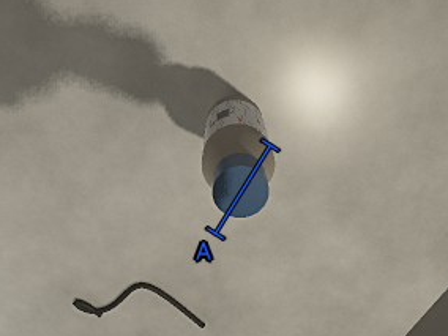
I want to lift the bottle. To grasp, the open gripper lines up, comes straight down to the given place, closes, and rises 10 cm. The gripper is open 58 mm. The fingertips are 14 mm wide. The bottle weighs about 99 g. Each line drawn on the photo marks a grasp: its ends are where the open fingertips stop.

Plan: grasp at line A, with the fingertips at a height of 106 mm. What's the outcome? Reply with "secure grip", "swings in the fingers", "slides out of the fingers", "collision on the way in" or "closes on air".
secure grip
